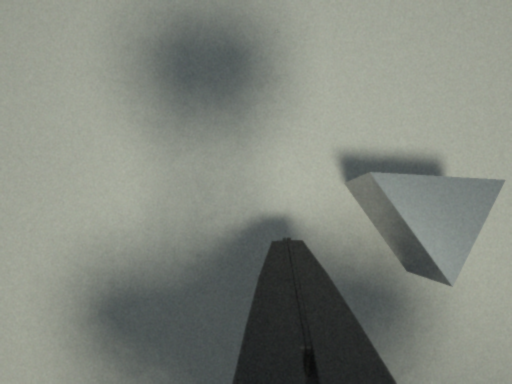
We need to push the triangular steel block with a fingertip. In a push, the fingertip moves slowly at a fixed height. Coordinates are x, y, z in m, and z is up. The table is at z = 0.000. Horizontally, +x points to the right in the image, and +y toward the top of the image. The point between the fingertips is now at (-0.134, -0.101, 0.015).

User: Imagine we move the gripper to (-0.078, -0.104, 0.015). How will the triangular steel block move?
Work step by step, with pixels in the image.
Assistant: The push goes from (286, 254) to (445, 262).
In the image, it goes mostly right.
The center of mass is at (418, 213).
The push's line passes below the center of mass.
Pushing right, below the center of mass, turns it counterclockwise.
Answer: It slides, and turns counterclockwise by about 35° (seen from above).

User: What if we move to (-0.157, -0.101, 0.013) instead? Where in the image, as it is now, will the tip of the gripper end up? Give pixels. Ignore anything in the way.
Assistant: (223, 253)

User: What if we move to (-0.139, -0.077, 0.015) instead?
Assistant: (273, 187)

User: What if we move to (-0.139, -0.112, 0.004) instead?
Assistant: (271, 279)

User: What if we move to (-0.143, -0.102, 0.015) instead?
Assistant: (262, 256)

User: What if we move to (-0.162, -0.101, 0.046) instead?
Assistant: (187, 268)
